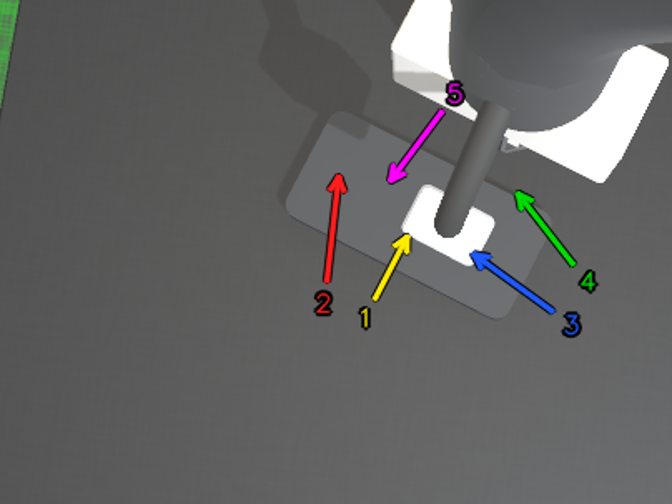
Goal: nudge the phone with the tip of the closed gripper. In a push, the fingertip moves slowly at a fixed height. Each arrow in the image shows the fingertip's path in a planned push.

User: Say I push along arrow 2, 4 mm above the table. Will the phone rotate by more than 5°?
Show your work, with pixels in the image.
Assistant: The push goes from [326, 280] to [338, 176].
In the image, it goes mostly up.
The center of mass is at [418, 215].
The push's line passes left of the center of mass.
Pushing up, left of the center of mass, turns it clockwise.
Answer: Yes
